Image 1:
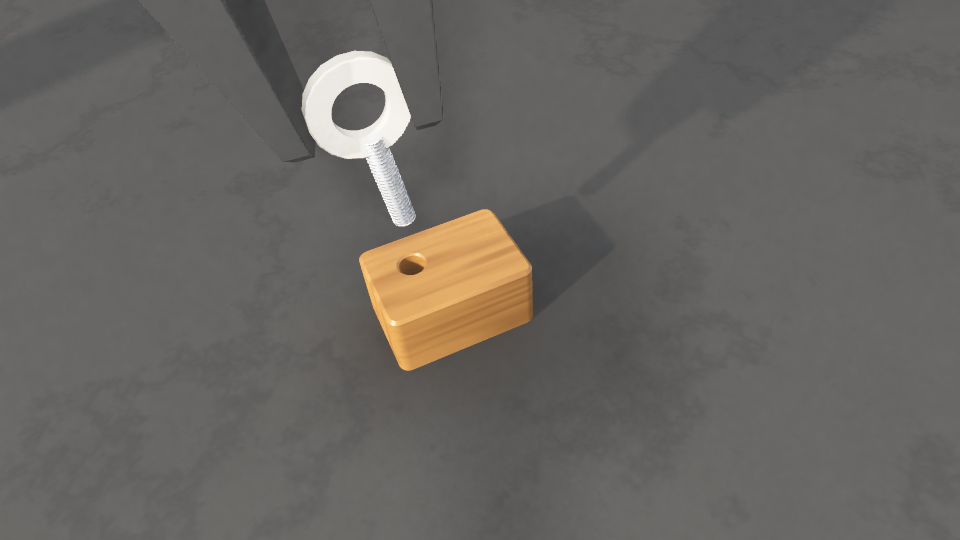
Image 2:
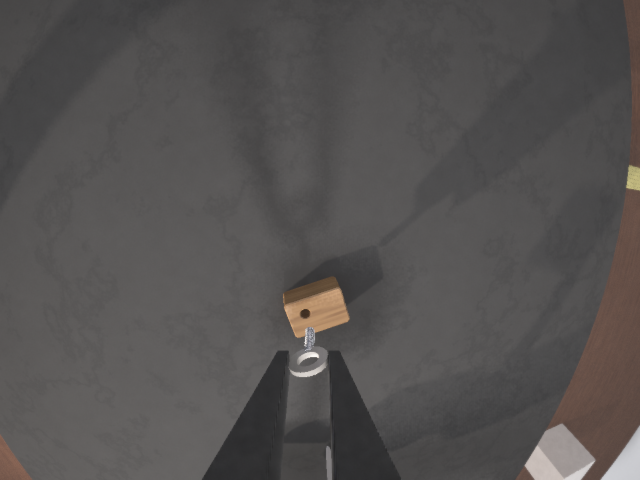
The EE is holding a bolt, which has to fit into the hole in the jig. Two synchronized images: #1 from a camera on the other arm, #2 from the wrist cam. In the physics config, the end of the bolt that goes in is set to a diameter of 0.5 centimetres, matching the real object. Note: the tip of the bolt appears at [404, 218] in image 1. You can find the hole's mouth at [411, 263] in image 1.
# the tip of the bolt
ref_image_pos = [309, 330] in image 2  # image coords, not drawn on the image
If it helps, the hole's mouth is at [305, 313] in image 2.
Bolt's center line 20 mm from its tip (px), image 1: [373, 142]
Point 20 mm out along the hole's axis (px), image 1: [397, 197]
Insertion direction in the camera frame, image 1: [0.08, 0.68, 0.73]
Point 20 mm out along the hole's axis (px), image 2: [309, 332]
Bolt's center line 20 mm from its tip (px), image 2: [309, 351]
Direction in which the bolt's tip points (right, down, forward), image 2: [0.00, -0.28, 0.96]
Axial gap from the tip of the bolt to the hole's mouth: 16 mm
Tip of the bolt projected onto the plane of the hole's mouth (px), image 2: [306, 316]
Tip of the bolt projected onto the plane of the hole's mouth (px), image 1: [415, 269]

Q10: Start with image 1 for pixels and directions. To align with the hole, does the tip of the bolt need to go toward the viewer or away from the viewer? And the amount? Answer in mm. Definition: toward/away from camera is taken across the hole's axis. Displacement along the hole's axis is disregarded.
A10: 2 mm away

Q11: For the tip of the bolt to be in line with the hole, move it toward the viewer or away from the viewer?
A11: Away

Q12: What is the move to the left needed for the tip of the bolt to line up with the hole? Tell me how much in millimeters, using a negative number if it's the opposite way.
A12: 1

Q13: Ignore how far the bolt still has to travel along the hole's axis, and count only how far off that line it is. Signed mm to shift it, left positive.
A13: 1 mm

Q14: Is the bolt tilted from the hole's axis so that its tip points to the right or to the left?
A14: Right

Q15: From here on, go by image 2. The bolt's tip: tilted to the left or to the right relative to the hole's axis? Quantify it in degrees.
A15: 8 degrees right

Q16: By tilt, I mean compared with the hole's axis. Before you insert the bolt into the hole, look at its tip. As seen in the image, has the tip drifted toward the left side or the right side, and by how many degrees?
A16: The right side, 8 degrees

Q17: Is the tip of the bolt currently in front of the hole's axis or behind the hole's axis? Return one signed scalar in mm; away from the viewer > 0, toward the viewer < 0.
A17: 2

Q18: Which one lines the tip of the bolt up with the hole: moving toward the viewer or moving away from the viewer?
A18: Toward
